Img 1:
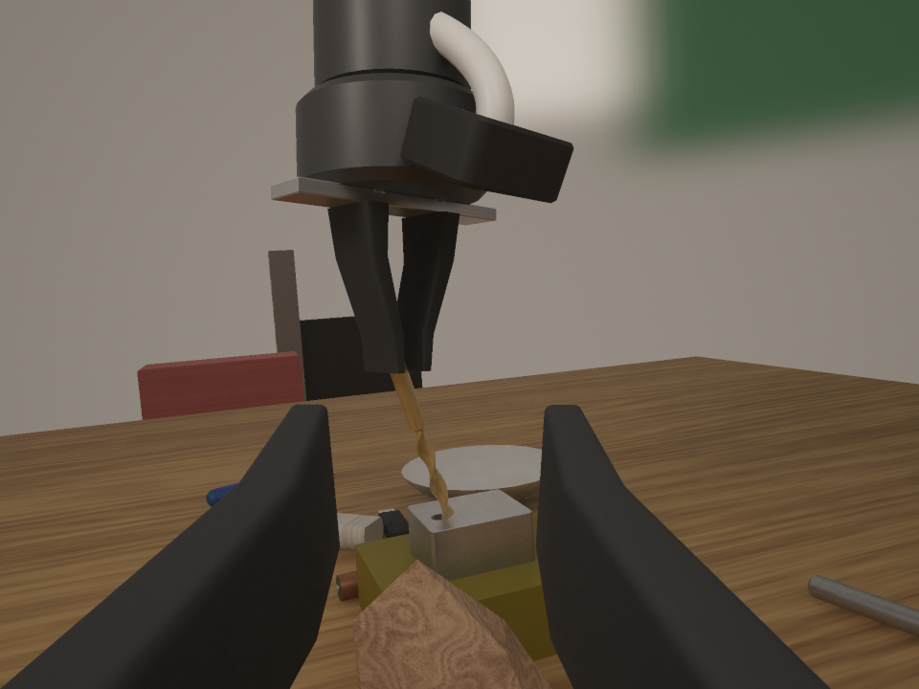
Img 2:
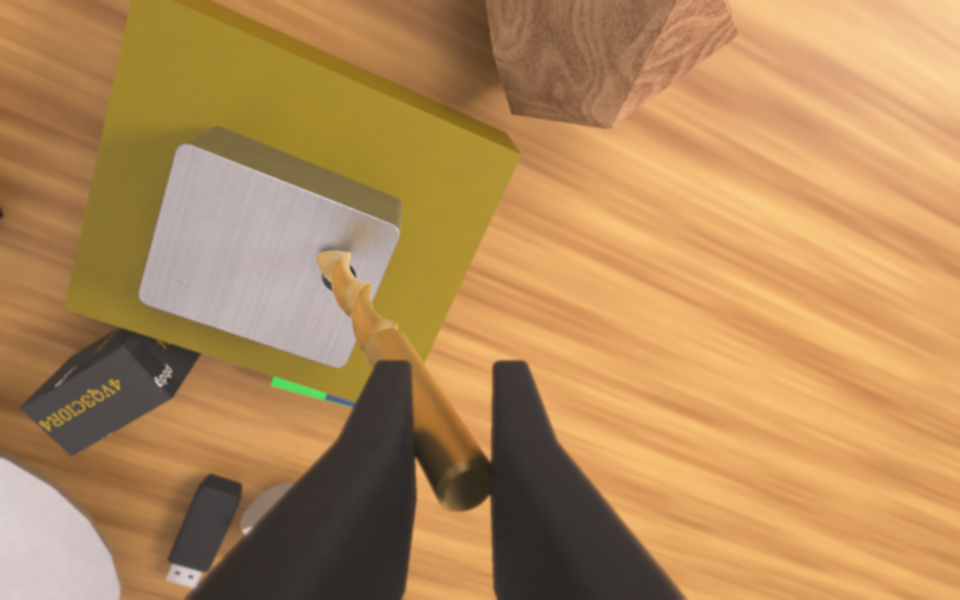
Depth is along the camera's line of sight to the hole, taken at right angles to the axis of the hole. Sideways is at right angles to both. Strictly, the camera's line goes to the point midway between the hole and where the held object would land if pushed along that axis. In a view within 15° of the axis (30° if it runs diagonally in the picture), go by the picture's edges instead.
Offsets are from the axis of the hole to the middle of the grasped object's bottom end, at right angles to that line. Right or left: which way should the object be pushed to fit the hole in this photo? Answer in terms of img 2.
It should be pushed to the right.
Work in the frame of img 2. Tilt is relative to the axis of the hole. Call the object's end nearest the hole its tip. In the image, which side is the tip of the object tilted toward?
Left
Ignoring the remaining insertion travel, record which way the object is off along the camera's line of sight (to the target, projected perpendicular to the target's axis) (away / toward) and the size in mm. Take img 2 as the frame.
Toward, 5 mm
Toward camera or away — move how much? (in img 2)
5 mm away from the camera.
